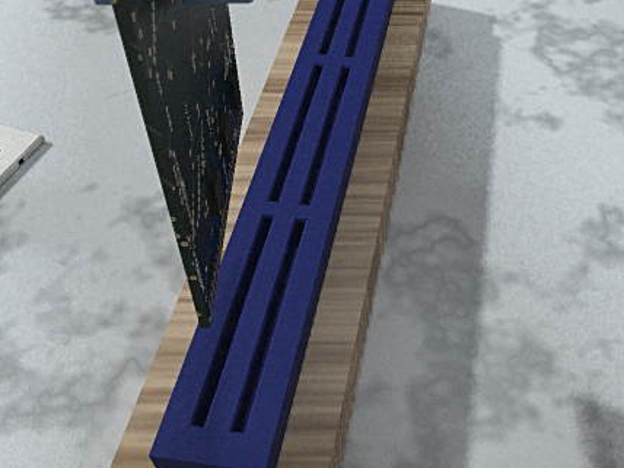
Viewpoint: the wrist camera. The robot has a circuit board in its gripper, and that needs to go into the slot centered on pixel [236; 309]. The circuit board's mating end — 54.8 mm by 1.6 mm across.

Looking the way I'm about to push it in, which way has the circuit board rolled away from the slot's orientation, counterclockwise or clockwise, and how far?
Counterclockwise, 10°.
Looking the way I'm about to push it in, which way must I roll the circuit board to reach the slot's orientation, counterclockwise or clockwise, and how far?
Clockwise, 10°.
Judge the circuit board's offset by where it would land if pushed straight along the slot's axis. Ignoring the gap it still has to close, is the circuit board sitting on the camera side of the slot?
No
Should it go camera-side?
Yes.
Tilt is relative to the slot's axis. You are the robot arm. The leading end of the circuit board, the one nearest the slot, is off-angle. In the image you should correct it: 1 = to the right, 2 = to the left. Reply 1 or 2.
1
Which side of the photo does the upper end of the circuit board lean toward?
The right.
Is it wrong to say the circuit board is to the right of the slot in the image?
No
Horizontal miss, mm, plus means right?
2 mm
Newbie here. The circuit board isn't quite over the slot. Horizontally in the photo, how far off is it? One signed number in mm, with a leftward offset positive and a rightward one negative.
-2 mm
